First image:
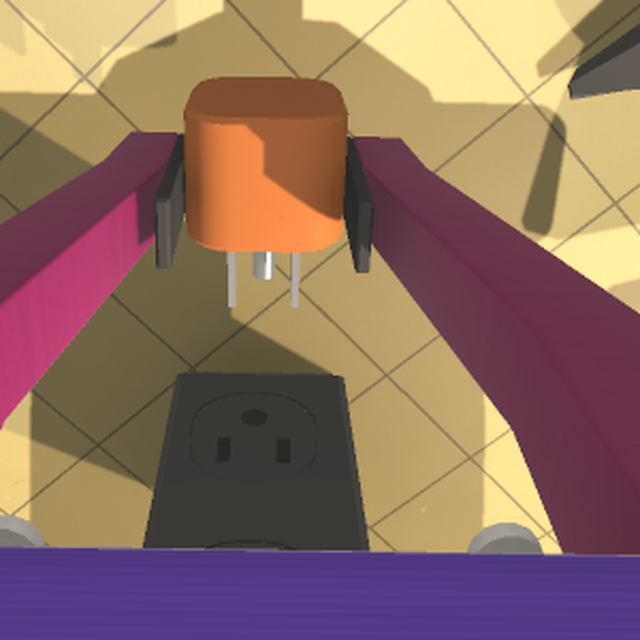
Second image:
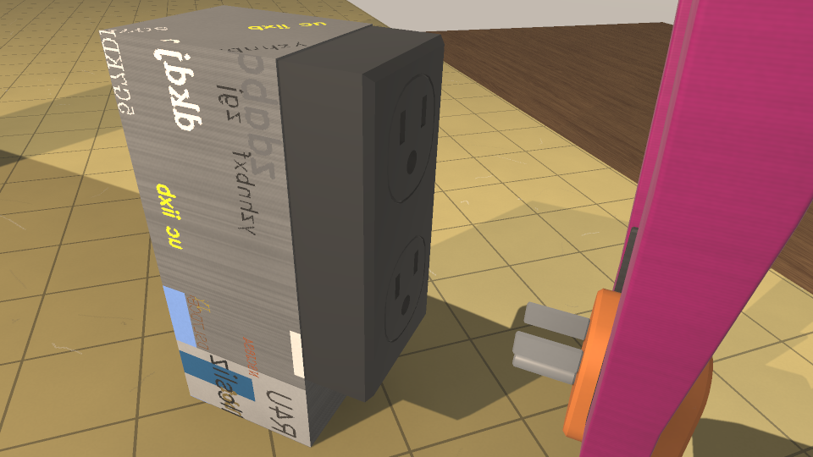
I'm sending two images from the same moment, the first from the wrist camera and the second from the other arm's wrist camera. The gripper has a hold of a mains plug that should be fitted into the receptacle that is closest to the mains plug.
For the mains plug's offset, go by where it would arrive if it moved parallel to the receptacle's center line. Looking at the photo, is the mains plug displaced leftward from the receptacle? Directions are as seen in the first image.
No

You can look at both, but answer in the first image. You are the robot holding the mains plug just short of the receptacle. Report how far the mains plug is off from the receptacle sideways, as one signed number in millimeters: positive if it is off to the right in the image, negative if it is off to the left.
+1.4 mm

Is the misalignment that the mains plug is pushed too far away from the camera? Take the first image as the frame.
Yes

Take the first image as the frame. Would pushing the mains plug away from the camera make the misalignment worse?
Yes

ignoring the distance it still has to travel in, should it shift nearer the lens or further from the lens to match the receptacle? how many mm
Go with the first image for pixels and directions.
nearer the lens, 5.0 mm
